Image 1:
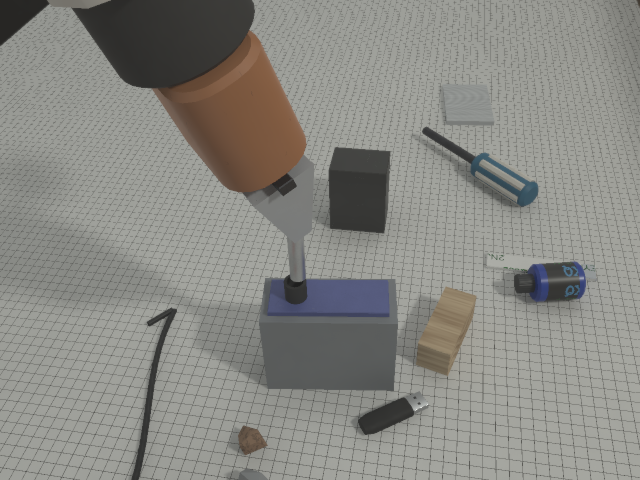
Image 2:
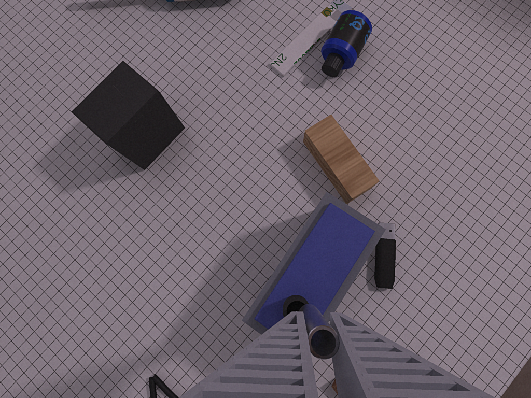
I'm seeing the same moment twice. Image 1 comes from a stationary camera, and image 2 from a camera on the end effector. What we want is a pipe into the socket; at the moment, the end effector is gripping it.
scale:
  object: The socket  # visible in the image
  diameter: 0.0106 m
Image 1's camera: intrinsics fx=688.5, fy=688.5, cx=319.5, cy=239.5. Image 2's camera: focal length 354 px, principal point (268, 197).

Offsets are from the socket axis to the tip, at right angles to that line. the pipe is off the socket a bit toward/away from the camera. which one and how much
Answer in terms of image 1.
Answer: toward, 5 mm
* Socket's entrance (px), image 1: (295, 281)
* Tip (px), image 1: (298, 276)
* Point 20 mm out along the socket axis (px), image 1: (293, 257)
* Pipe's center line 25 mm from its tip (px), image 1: (295, 246)
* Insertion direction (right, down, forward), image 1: [0.03, 0.75, 0.66]
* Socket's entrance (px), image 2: (297, 311)
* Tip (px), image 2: (308, 314)
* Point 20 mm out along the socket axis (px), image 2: (298, 317)
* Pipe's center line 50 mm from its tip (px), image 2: (319, 335)
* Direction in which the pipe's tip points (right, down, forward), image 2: [0.04, 0.19, 0.98]
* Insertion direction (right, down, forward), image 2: [0.04, 0.19, 0.98]
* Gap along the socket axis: 9 mm
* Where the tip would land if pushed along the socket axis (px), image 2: (307, 312)
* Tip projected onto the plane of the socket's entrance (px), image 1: (298, 286)
